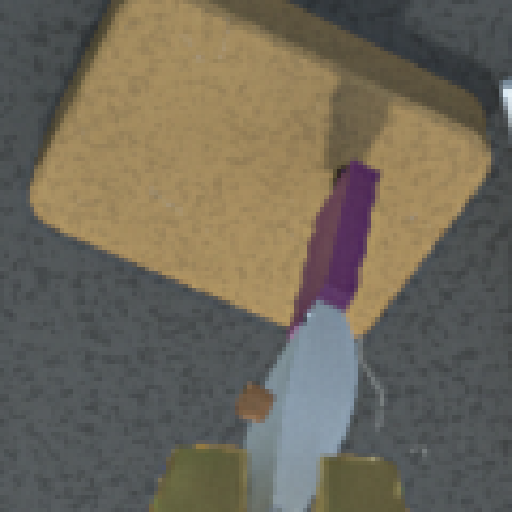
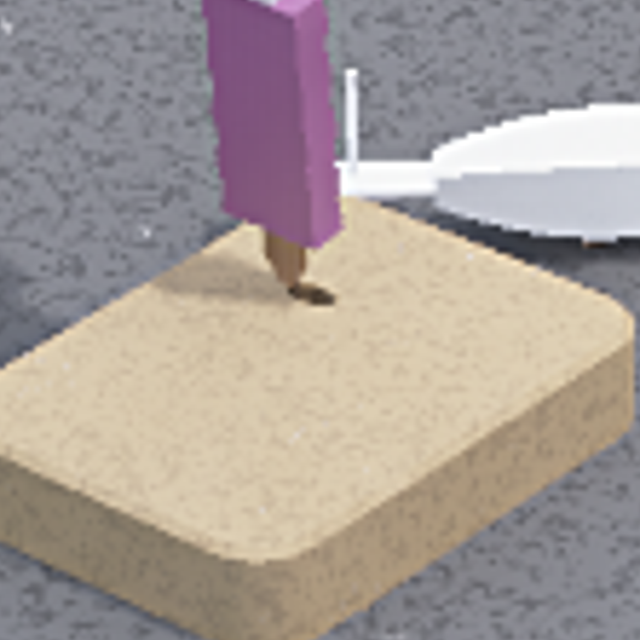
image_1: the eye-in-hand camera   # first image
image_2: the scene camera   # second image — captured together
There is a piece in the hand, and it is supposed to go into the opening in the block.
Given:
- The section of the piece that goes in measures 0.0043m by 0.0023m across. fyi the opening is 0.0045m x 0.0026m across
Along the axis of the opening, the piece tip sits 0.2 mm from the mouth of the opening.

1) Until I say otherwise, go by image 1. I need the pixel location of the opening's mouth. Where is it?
(343, 180)

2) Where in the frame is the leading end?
(353, 165)

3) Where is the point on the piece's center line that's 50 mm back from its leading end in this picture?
(290, 460)

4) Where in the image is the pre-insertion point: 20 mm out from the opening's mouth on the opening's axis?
(344, 286)

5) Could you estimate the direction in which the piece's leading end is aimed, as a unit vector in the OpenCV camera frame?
[0.16, -0.71, 0.68]

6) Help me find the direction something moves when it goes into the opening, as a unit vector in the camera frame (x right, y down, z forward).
[0.03, -0.73, 0.68]

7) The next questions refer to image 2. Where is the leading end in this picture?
(288, 282)

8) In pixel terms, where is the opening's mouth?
(312, 294)

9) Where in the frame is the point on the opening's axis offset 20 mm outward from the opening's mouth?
(305, 73)

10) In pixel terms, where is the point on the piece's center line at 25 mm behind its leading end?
(265, 26)

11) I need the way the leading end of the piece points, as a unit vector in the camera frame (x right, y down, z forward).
[0.14, 0.73, 0.67]

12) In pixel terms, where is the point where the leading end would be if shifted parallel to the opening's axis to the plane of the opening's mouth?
(288, 284)

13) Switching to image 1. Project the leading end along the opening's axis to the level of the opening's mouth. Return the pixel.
(353, 164)

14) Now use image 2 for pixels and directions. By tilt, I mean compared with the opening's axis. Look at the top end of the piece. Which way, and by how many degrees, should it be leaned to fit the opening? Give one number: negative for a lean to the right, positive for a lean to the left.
-2°

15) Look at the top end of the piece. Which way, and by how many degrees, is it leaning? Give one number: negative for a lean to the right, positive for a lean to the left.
+2°

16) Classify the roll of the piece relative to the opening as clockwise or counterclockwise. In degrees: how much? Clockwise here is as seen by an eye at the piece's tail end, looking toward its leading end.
Hard to tell from this view: somewhere between 16° clockwise and 12° counterclockwise. I'd look again from closer, or from another side.

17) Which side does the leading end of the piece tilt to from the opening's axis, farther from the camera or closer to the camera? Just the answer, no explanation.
farther

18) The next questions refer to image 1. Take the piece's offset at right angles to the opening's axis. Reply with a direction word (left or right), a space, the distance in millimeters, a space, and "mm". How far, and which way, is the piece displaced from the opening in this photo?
right 1 mm

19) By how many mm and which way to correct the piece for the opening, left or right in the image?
1 mm left

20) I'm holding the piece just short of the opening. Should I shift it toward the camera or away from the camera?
I should shift it away from the camera.
